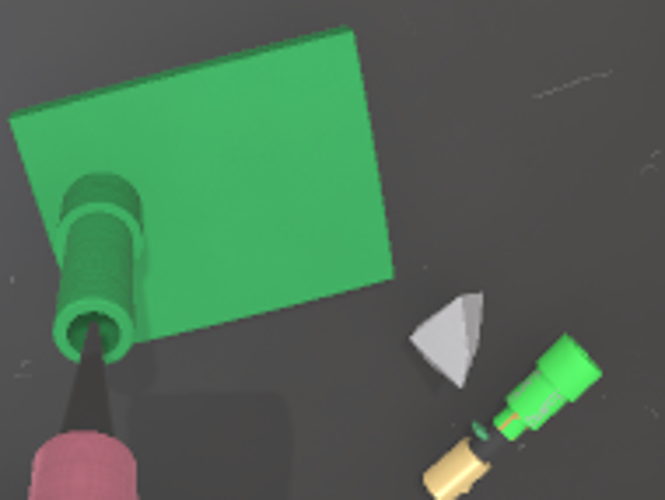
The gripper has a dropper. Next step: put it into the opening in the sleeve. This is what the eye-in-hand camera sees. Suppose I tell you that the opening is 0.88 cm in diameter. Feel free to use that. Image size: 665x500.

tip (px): (93, 326)
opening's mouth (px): (93, 334)
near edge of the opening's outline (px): (95, 311)
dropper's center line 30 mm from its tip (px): (86, 453)
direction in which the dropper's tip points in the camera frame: [-0.01, -0.35, 0.94]
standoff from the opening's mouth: 2.8 mm
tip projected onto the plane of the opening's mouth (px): (94, 317)
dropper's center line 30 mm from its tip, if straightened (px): (86, 453)

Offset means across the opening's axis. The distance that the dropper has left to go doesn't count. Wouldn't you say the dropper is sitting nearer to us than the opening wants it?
Yes

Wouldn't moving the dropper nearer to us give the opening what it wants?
No

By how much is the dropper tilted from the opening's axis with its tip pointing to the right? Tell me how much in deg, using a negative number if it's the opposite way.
0
